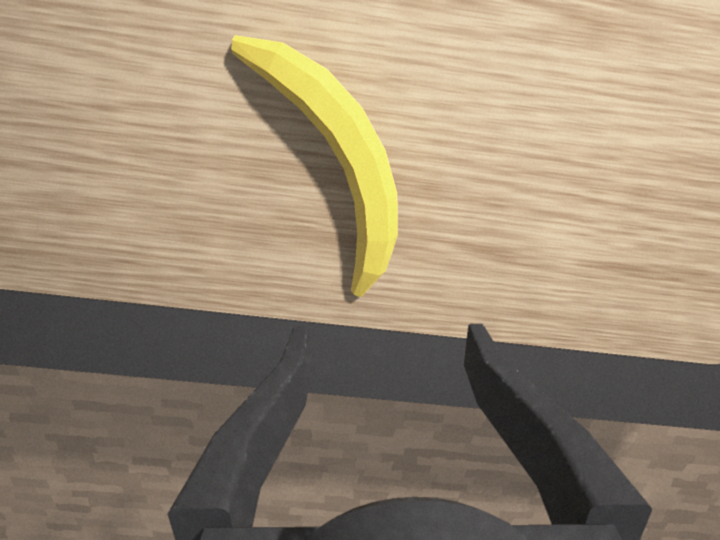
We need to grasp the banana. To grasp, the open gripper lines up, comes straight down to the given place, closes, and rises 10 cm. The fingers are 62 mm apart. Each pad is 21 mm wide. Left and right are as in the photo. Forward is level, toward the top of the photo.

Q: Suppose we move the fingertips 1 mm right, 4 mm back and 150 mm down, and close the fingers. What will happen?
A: It's held firmly, and lifts cleanly.
